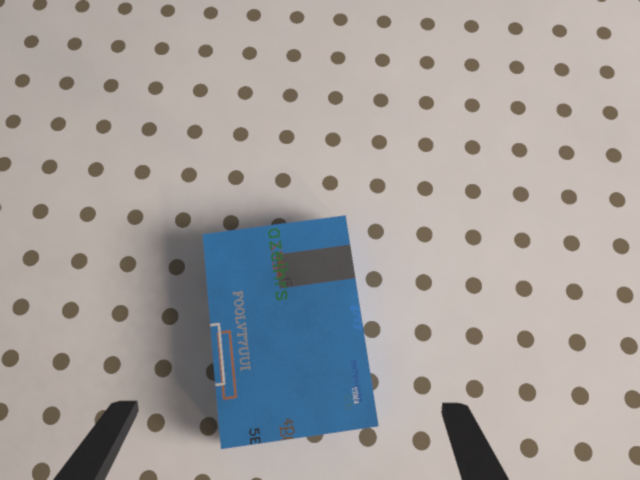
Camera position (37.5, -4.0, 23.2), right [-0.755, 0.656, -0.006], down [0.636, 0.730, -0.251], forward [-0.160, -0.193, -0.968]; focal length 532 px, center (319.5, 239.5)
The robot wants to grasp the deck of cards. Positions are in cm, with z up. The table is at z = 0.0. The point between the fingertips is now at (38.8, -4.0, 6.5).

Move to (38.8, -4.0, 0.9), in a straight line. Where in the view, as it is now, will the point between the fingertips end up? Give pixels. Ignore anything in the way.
(298, 399)

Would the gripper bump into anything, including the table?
No

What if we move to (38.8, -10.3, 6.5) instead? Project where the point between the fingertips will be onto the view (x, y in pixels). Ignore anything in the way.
(163, 254)

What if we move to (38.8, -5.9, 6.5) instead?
(250, 358)
